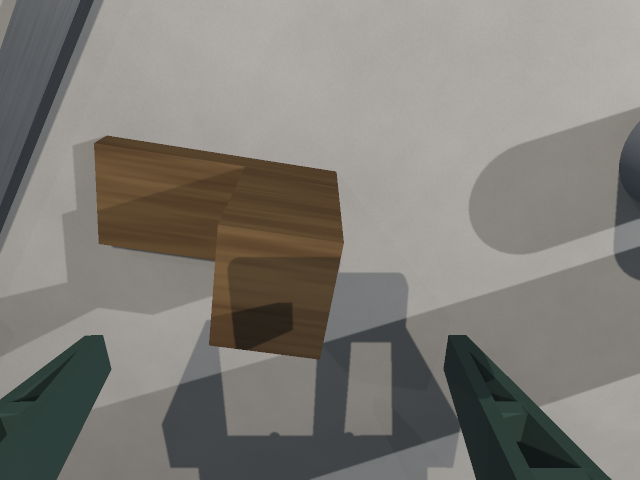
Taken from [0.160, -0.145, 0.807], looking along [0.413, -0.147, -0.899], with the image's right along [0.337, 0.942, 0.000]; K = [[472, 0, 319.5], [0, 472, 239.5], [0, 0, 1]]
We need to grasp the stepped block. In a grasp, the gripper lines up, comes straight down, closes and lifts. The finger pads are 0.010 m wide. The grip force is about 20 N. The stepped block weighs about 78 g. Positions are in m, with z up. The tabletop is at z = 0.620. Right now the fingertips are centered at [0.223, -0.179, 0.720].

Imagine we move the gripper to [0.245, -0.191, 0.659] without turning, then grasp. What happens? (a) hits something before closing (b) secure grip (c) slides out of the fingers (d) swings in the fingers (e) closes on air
b

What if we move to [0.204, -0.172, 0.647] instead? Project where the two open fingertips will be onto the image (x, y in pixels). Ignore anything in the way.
[179, 169] and [400, 169]

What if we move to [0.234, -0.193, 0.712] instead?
[96, 376] and [395, 376]

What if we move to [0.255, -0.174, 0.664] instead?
[227, 312] and [442, 312]

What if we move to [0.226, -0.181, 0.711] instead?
[123, 338] and [432, 338]

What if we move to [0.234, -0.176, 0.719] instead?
[142, 377] and [464, 377]
